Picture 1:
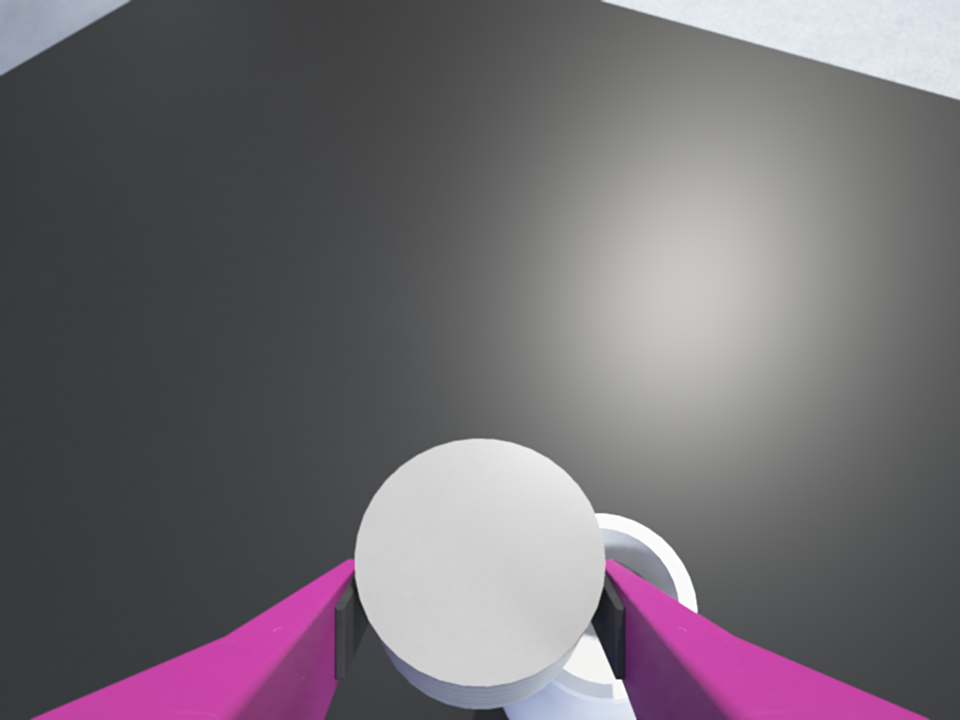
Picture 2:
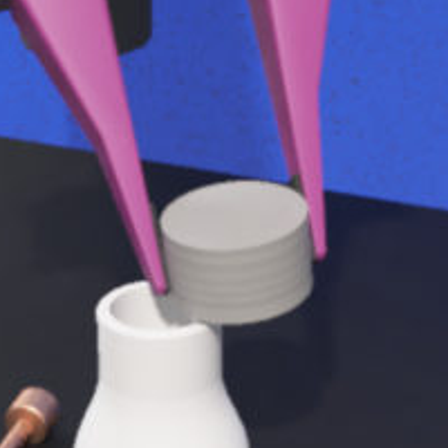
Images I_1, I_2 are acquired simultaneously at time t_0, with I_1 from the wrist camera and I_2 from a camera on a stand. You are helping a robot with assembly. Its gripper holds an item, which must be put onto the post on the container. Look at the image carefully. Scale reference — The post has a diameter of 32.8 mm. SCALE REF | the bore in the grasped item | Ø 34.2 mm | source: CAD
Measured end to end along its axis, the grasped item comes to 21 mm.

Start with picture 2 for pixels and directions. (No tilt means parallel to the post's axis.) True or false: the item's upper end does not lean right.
true
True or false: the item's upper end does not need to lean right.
false
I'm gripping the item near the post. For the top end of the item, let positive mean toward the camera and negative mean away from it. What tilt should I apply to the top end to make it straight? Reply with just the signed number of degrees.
-3
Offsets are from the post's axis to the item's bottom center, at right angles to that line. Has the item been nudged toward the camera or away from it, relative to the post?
Away from it
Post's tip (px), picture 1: [602, 600]
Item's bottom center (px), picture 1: [480, 590]
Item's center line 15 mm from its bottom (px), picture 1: [480, 562]
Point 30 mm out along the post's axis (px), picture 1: [613, 545]
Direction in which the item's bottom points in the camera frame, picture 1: [0.00, 0.58, 0.81]
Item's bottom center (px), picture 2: [240, 288]
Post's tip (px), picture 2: [159, 307]
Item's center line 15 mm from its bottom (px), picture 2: [235, 236]
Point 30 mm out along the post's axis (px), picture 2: [157, 199]
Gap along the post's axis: 3.5 mm
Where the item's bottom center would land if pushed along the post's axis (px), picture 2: [240, 300]
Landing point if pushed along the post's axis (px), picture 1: [481, 595]
